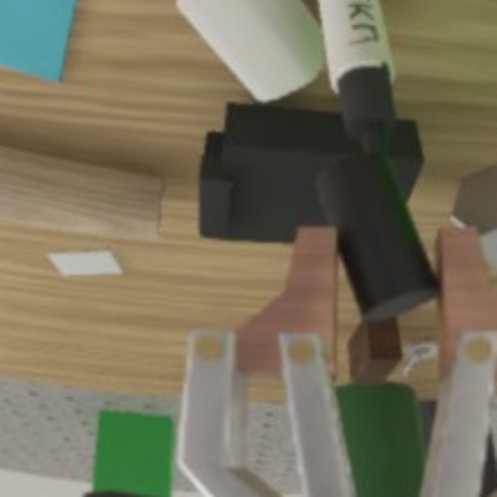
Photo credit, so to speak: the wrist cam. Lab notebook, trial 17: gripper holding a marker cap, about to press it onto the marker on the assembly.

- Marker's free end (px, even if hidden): x=378, y=160
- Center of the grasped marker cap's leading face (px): x=352, y=171
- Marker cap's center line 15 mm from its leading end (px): x=377, y=240
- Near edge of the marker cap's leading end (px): x=348, y=154
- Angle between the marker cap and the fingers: 19°
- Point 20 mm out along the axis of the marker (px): x=395, y=252
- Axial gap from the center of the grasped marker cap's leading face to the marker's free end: 4 mm
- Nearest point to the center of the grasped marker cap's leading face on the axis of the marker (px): x=381, y=177
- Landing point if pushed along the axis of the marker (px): x=349, y=154
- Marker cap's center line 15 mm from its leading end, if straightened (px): x=363, y=243

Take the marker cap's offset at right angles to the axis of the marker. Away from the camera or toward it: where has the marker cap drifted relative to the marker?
Toward it

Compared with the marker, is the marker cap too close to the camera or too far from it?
Too close

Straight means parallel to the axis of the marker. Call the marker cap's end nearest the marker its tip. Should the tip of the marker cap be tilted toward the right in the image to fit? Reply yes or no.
yes

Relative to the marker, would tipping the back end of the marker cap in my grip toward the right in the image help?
No
